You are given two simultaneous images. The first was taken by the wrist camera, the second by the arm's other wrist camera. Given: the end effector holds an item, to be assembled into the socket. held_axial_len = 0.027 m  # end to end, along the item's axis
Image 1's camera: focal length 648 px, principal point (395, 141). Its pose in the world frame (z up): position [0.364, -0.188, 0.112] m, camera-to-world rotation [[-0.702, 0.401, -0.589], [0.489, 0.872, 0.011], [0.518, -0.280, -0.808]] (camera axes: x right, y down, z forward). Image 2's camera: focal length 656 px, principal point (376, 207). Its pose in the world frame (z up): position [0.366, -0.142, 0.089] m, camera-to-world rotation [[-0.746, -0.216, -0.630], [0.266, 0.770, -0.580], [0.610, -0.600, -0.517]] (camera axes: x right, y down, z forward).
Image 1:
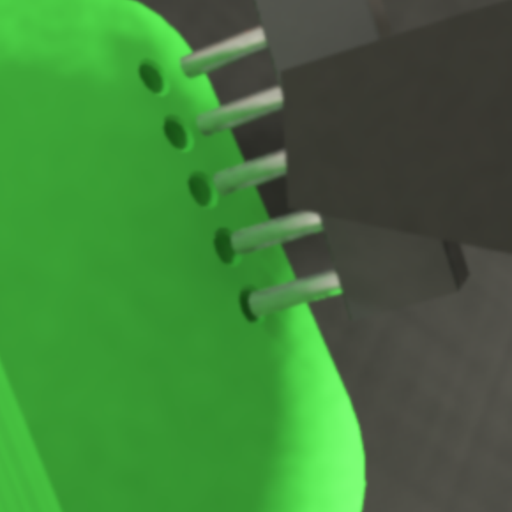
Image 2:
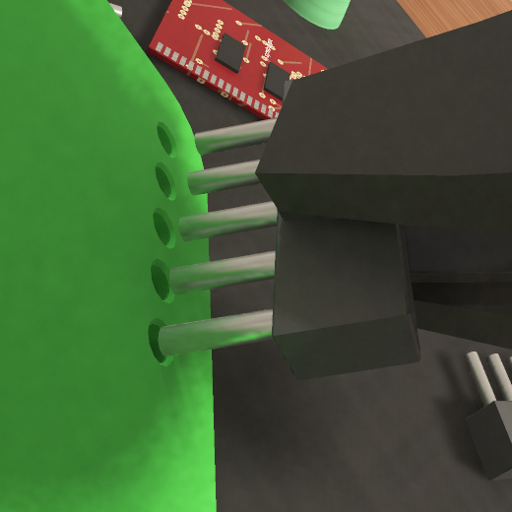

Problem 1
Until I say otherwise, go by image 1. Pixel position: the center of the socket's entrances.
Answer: (203, 189)
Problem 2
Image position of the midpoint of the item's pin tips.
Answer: (220, 184)
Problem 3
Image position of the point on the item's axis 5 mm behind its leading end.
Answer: (254, 172)
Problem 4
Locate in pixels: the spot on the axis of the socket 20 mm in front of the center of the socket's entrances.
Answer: (331, 125)
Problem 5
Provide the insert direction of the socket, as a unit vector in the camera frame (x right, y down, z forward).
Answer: [-0.85, 0.41, 0.33]
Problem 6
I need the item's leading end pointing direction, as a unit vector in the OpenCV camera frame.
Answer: [-0.92, 0.31, 0.22]
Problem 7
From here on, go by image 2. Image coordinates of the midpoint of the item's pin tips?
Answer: (184, 229)
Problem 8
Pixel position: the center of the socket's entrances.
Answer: (164, 228)
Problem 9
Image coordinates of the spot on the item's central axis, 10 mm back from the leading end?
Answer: (262, 215)
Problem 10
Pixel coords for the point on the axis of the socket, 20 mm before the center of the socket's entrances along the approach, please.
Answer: (316, 174)
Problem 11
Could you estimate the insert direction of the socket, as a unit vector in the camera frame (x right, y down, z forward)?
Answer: [-0.94, 0.32, 0.10]
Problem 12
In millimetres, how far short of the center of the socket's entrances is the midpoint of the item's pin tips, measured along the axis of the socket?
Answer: 2.0 mm
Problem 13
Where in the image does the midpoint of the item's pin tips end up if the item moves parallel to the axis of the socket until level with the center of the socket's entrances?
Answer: (169, 234)
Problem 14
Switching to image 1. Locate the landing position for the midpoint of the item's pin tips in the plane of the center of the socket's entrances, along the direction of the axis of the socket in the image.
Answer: (209, 189)
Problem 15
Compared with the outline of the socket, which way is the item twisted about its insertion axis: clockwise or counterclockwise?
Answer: It's twisted clockwise.
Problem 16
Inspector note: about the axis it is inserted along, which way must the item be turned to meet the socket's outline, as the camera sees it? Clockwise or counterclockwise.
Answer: counterclockwise
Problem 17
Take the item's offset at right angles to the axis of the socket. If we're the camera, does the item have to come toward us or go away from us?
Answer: toward us
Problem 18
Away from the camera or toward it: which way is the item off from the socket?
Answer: away
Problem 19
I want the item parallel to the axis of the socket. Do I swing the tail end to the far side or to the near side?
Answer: near side
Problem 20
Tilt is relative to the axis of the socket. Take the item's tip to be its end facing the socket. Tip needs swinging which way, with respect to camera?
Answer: Away from the camera.
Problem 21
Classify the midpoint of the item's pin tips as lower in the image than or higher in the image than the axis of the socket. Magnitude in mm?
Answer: lower, 0.4 mm
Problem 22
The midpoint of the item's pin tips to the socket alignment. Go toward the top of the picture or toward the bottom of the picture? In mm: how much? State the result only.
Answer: up, 0.4 mm
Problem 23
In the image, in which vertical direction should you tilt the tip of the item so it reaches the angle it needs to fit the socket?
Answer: Down
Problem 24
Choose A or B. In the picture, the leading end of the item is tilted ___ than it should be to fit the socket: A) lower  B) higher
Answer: B
